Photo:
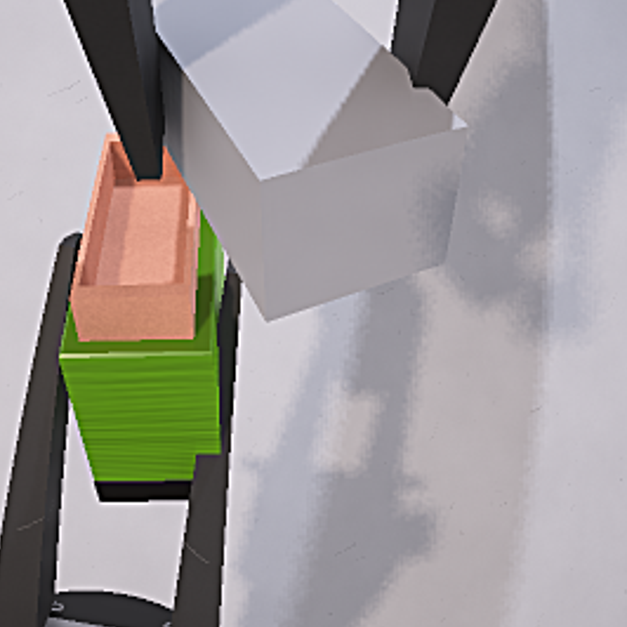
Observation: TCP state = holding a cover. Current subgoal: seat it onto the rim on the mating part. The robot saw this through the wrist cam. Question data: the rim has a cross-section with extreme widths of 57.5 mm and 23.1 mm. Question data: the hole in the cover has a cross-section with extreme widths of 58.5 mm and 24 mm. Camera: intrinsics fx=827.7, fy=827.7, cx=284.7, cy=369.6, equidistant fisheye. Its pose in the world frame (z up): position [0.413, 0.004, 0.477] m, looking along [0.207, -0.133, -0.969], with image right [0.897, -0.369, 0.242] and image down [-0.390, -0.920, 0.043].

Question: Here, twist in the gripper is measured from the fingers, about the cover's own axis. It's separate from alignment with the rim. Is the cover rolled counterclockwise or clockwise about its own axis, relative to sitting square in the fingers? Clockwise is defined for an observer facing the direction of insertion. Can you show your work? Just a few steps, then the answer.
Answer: Across its leading end, its midline runs from x=189, y=191 to x=347, y=147
Square in the fingers, that would run from x=185, y=171 to x=356, y=165
So it's rolled about 22° counterclockwise
So: Counterclockwise

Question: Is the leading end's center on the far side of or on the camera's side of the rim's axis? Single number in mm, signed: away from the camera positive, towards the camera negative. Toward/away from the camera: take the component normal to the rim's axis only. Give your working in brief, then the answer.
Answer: Leading end at x=271, y=168, rim at x=142, y=204
Gap along the axis ≈ 28.6 mm
Pushed straight on, it lands at x=270, y=293
Its miss has a component of 98.3 px towards the camera
Scale that way ≈ 3.22 px/mm
Offset = 98.3 / 3.22 = 30.5 mm
So: -30.5

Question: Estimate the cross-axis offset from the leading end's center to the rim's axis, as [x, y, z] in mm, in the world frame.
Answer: [-13.1, 27.2, -24.7]

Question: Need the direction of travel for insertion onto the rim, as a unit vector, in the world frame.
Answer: [-0.11, -0.70, -0.71]

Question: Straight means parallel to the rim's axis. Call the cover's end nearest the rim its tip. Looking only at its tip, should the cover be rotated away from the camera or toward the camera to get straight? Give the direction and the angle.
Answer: Toward the camera, 2°

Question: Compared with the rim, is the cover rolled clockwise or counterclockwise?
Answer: Counterclockwise

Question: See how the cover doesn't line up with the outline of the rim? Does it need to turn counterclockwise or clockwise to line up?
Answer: clockwise

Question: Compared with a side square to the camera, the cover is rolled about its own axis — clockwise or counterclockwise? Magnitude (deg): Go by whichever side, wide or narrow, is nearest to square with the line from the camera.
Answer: Counterclockwise, 22 degrees

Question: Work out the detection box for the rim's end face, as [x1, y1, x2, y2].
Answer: [69, 130, 200, 299]

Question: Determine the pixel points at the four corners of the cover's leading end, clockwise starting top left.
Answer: x=136, y=97, x=274, y=63, x=444, y=264, x=266, y=324

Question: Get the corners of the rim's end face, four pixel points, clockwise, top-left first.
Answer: x=105, y=133, x=200, y=130, x=189, y=295, x=69, y=299

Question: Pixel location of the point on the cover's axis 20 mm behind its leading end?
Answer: x=267, y=63

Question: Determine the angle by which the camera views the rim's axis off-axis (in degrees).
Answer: 53 degrees

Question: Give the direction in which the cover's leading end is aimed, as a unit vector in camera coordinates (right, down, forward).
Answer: [0.01, 0.62, 0.78]

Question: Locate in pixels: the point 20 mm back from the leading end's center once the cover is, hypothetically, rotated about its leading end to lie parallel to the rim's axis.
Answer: x=271, y=60
